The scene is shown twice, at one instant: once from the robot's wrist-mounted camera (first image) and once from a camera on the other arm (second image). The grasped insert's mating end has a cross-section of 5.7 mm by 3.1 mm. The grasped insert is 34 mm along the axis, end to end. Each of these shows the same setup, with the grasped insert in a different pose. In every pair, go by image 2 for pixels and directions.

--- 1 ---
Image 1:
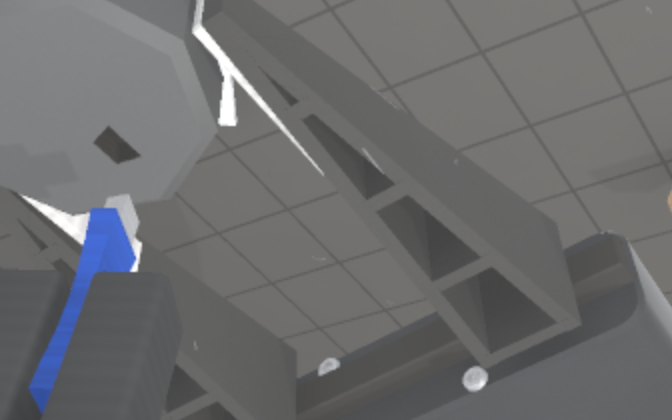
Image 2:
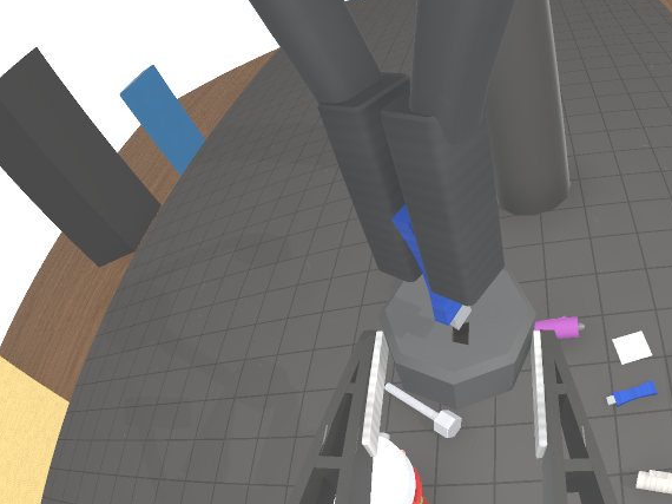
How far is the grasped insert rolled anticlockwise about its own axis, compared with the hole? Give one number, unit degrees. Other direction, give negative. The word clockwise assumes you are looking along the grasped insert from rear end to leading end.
-29
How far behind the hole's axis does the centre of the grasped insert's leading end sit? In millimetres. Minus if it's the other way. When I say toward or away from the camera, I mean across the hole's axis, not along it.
-3.3
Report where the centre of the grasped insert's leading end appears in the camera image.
[459, 318]
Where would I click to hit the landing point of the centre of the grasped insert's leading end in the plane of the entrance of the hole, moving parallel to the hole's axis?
[461, 344]

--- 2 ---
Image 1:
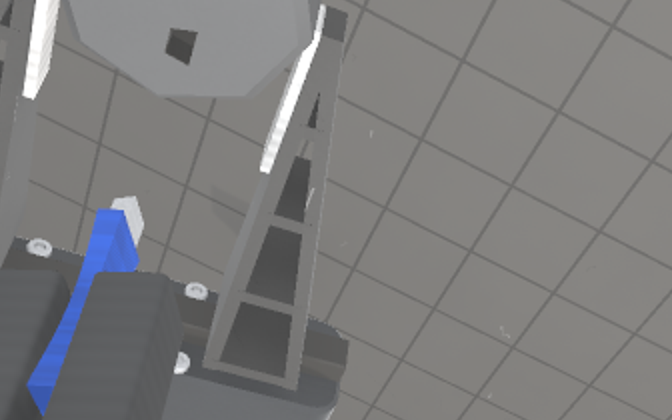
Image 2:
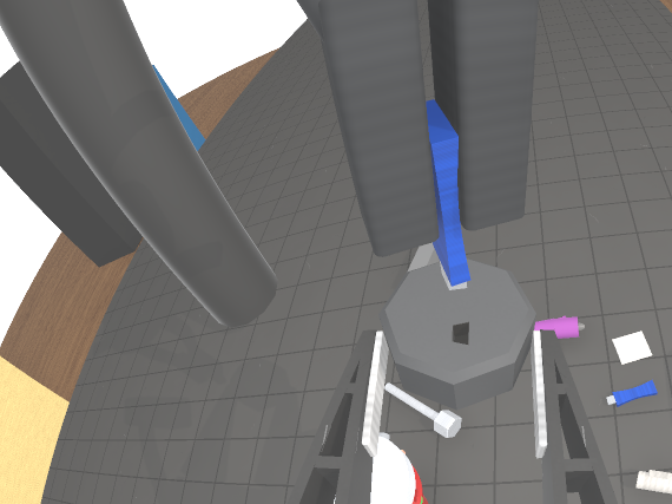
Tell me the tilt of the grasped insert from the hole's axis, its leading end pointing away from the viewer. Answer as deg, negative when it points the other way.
3
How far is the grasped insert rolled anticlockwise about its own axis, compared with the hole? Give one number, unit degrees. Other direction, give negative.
22
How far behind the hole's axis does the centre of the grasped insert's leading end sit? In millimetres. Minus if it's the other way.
-8.3
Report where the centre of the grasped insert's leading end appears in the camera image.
[453, 279]
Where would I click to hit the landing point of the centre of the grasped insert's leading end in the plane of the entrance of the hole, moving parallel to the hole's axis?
[461, 362]
